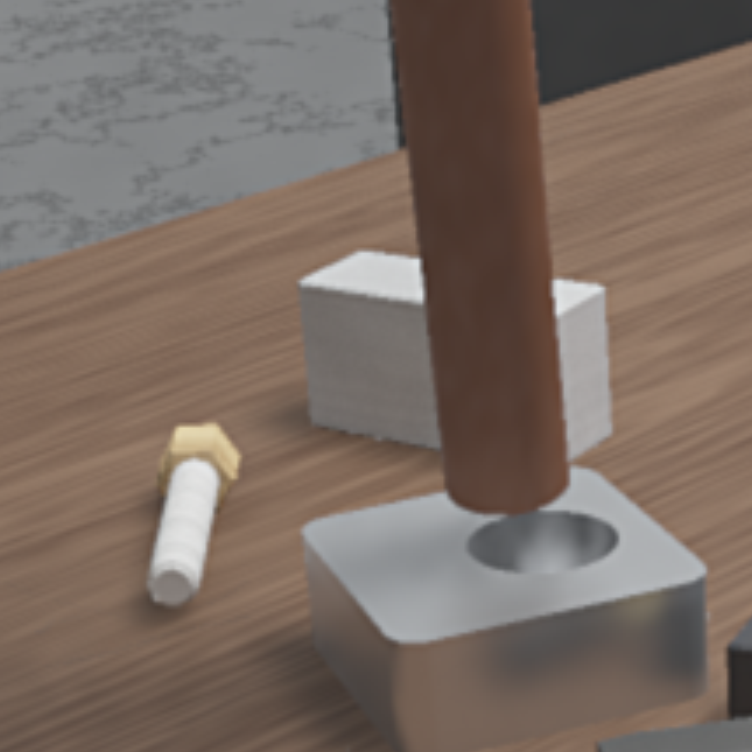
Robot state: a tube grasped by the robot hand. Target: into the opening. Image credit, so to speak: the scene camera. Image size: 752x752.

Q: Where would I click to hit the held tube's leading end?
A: [507, 482]
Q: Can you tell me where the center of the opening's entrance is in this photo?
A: [542, 541]
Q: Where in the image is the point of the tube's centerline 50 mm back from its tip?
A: [480, 212]
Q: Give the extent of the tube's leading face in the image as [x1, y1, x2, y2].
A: [444, 450, 570, 516]
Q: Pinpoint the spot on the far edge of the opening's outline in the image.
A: [540, 510]
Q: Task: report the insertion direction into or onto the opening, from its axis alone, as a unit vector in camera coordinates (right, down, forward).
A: [0.08, 0.93, 0.35]
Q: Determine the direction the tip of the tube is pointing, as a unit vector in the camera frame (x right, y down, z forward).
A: [0.11, 0.87, 0.48]
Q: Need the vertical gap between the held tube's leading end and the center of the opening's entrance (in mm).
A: 10.7 mm
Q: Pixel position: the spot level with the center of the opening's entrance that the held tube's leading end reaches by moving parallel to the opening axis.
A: [511, 541]
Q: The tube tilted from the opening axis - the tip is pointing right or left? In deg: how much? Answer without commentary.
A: right, 1 deg
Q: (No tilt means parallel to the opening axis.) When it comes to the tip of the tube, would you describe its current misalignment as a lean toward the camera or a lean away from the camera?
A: Away
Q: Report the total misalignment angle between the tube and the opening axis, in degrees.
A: 9 deg
